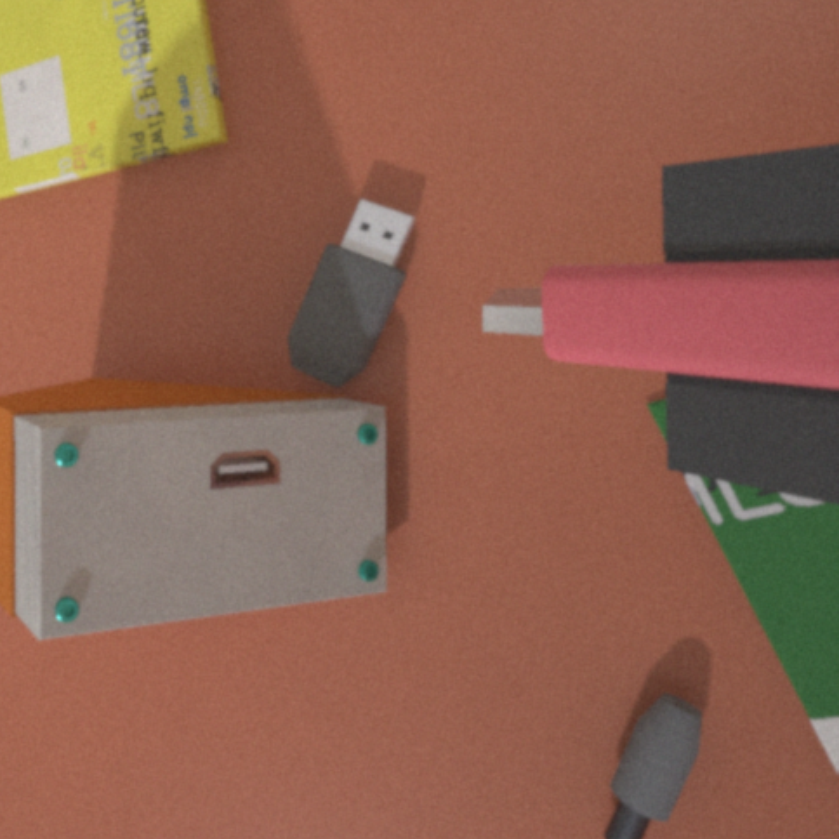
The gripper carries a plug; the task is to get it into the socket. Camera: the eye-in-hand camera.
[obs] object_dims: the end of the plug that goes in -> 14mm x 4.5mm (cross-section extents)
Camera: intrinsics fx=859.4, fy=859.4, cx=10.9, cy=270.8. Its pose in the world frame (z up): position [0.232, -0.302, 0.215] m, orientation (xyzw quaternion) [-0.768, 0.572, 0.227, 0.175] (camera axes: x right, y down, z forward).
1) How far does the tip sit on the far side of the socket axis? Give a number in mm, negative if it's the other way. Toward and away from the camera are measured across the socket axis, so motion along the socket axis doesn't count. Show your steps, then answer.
Tip at (532, 308), socket at (245, 468)
Gap along the axis ≈ 85.2 mm
Pushed straight in, it lands at (158, 295)
Its miss has a component of 118.8 px towards the camera
Scale that way ≈ 4.29 px/mm
Offset = 118.8 / 4.29 = 27.7 mm
Answer: -27.7
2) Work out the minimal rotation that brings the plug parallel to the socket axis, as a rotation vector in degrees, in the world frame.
[1, 0, 0]
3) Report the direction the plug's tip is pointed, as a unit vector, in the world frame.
[-0.22, 0.74, -0.64]
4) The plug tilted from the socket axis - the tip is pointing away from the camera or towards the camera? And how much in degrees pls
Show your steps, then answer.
If it were straight, the plug would be seen about 49° from end-on
It's seen about 48° from end-on
Its rear end leans 49 - 48 = 1° towards the camera, so its tip points away from the camera
Answer: away, 1°
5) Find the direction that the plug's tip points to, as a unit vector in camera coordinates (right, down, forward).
[-0.29, 0.01, 0.96]
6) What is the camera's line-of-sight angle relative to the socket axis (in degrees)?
35°
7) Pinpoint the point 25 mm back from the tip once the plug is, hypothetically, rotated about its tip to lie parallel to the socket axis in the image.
(809, 317)
